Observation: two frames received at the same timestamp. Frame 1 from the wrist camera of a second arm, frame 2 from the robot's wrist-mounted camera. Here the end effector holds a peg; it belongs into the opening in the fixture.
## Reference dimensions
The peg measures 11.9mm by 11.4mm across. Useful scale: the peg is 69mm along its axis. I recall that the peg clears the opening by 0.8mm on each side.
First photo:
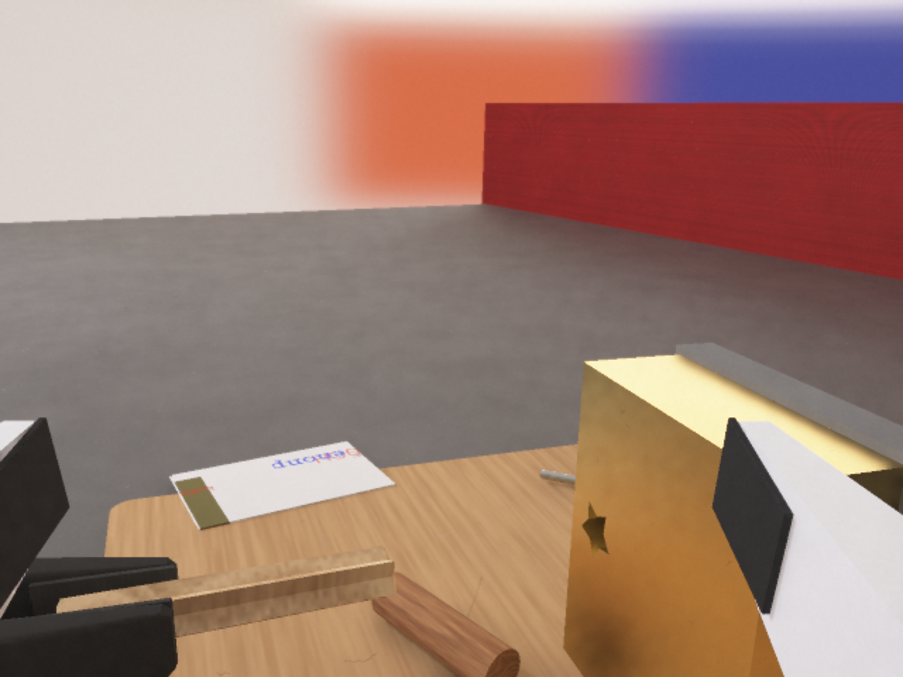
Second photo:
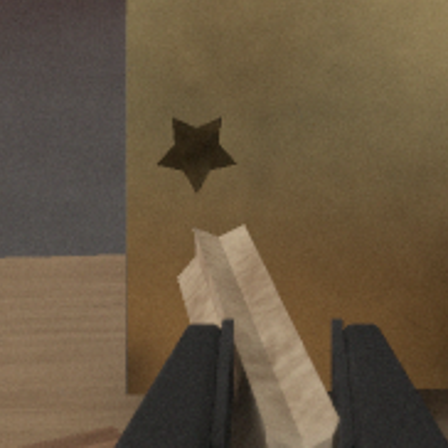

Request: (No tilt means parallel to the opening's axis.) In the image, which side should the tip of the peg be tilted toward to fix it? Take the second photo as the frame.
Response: Right

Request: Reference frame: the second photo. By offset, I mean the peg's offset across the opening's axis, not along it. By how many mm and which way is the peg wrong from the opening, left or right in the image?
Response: 4.1 mm right

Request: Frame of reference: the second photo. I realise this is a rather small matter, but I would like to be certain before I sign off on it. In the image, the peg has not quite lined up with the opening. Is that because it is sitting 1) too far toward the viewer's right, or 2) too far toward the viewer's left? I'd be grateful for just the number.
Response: 1

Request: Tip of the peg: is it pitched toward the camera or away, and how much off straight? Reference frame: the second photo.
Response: Away, 3°

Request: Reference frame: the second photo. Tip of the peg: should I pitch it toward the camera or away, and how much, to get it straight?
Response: Toward, 3°
